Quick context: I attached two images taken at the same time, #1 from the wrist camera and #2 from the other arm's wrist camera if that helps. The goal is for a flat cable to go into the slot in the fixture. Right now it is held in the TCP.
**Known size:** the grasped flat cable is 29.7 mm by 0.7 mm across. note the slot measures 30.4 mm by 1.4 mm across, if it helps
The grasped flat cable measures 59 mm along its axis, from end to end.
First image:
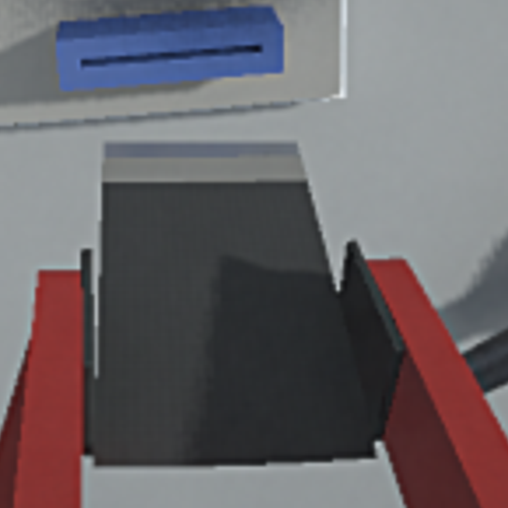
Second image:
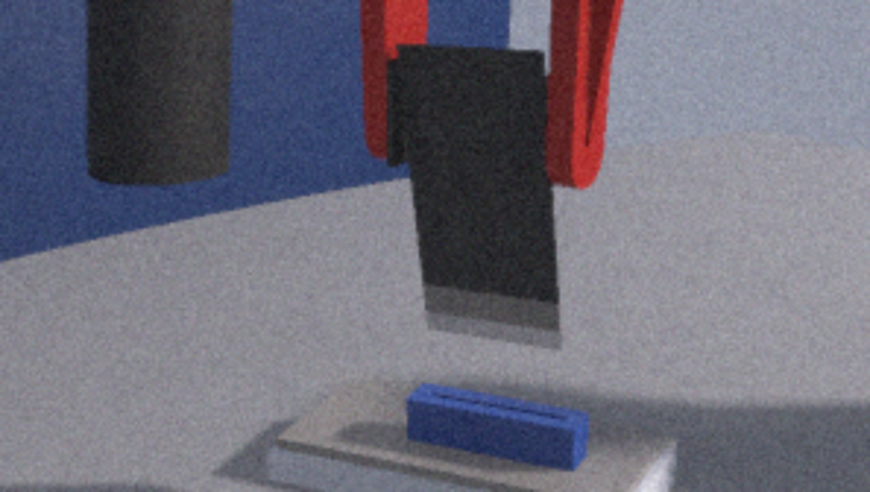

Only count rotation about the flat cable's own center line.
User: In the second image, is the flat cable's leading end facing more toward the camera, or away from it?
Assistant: away
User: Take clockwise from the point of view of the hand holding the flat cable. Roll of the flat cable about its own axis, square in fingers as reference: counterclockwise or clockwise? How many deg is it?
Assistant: counterclockwise, 0.8°
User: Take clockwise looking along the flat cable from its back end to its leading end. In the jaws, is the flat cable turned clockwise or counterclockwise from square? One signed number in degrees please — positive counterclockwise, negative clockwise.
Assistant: 0.8
